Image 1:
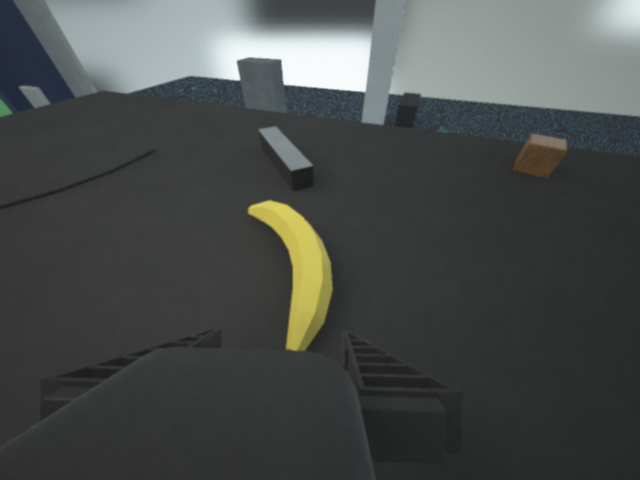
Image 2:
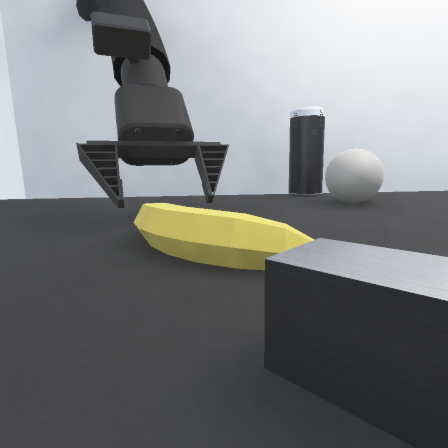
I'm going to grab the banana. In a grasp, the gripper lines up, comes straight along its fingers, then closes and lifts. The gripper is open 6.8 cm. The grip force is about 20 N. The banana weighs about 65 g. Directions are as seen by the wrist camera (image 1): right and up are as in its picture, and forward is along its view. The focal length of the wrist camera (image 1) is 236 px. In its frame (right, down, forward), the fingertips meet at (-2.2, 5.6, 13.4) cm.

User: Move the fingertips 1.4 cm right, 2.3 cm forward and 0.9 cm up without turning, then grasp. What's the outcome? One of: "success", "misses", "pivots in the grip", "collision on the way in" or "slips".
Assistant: success

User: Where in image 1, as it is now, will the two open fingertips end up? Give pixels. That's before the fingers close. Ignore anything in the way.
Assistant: (257, 310) and (359, 312)

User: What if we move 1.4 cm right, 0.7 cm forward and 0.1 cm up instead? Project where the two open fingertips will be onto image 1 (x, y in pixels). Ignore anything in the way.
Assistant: (250, 330) and (363, 333)

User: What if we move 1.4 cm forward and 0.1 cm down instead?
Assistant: (230, 329) and (339, 332)
